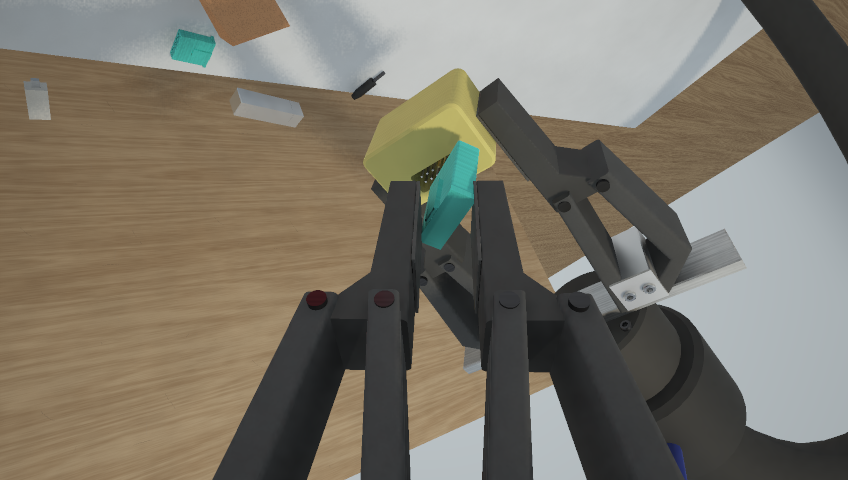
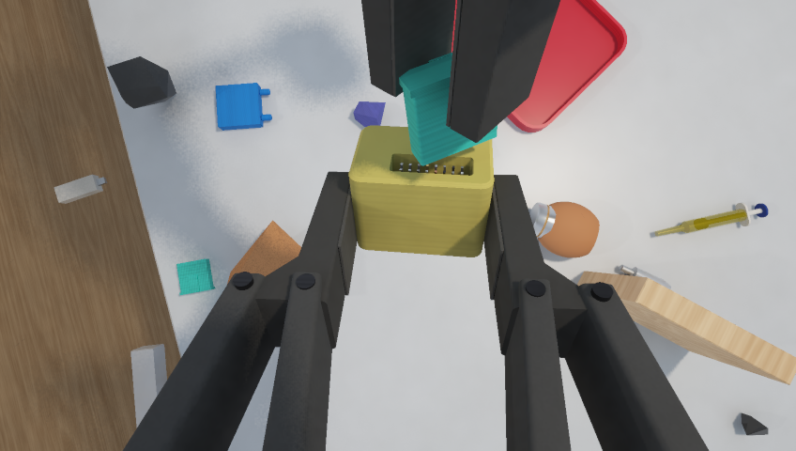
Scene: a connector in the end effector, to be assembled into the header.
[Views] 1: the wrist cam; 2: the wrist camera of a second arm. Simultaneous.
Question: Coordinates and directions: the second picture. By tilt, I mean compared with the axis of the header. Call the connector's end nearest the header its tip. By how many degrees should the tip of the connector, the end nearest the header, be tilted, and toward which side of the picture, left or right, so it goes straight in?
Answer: 6° to the left

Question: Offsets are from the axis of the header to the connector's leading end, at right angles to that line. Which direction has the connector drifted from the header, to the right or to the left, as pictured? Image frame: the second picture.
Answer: It has drifted to the right.

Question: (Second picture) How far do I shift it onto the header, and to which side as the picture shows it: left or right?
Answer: 6 mm to the left

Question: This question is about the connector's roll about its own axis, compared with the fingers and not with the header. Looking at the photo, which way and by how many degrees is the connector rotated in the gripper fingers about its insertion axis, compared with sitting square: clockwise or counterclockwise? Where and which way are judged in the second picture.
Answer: clockwise, 25°

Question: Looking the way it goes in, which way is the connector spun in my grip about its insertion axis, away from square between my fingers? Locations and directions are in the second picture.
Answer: Clockwise

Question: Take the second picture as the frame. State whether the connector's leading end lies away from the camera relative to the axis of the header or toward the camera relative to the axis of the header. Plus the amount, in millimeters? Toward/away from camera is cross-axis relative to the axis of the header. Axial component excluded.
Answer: away, 1 mm

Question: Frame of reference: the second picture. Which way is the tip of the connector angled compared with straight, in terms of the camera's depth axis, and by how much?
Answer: Away from the camera, 5°

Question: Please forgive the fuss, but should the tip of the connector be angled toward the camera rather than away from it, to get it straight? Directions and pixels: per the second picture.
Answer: Yes

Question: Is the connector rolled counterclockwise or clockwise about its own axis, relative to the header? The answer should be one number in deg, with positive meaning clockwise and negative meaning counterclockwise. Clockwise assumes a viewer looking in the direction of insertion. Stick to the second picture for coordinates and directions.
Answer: -29

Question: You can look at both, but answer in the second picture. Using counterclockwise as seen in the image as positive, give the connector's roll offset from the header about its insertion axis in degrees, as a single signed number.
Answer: 29
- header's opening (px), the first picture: [443, 170]
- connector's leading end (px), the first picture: [453, 169]
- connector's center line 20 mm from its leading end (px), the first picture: [446, 211]
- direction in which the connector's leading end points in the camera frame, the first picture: [0.14, -0.73, 0.67]
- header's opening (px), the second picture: [431, 164]
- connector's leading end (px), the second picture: [454, 144]
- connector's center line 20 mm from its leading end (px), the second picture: [451, 81]
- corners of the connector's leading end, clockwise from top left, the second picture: [410, 150], [484, 122], [497, 137], [422, 167]
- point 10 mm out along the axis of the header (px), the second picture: [432, 135]
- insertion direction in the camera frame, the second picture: [0.02, 0.69, 0.73]
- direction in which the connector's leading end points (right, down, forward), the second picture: [0.13, 0.62, 0.77]
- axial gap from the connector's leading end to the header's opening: 6 mm
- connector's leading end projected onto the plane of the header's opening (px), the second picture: [452, 162]
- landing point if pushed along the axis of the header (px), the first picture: [455, 159]

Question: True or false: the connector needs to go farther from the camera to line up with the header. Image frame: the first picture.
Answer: True

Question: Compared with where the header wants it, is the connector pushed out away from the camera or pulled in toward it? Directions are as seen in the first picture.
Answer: Pulled in
